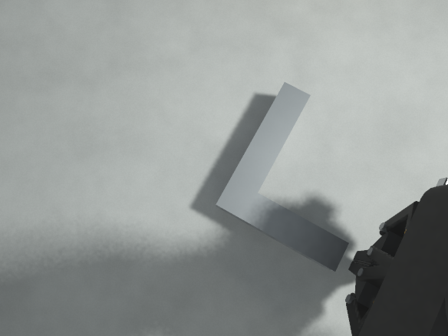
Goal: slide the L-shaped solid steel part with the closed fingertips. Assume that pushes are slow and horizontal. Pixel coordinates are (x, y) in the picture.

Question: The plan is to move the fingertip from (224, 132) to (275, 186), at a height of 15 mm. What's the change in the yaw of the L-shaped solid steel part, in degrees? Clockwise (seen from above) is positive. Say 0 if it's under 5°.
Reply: 0
